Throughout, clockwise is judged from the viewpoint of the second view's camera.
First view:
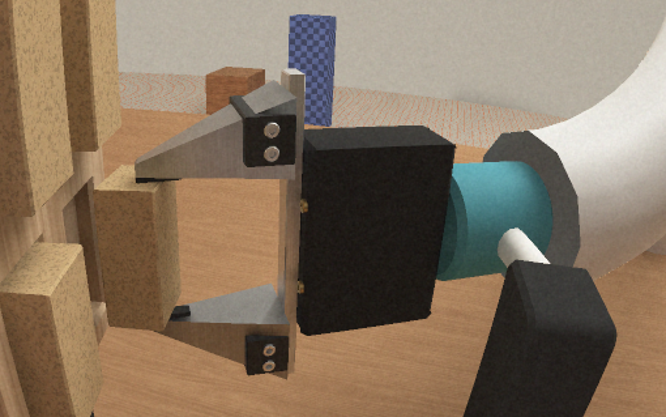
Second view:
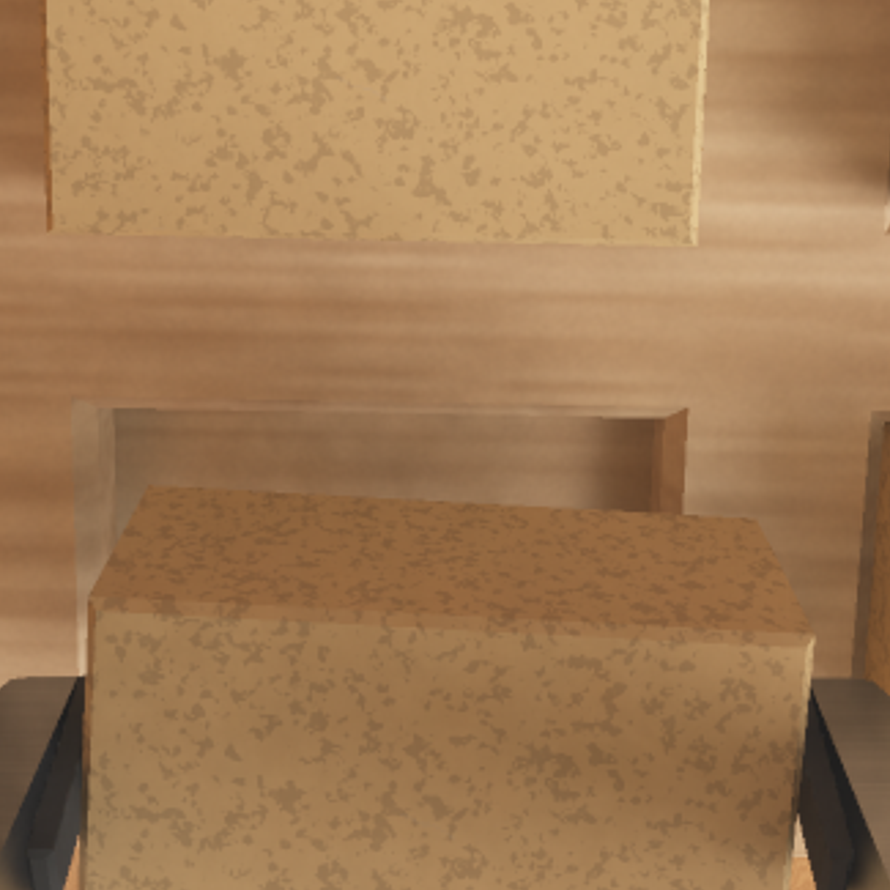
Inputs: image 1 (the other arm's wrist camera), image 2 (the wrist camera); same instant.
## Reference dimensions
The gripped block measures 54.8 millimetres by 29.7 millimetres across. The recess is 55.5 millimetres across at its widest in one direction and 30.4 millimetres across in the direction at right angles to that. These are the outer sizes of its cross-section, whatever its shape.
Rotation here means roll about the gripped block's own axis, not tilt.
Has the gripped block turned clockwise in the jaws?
yes
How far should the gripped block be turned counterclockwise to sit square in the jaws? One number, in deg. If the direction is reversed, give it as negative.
3
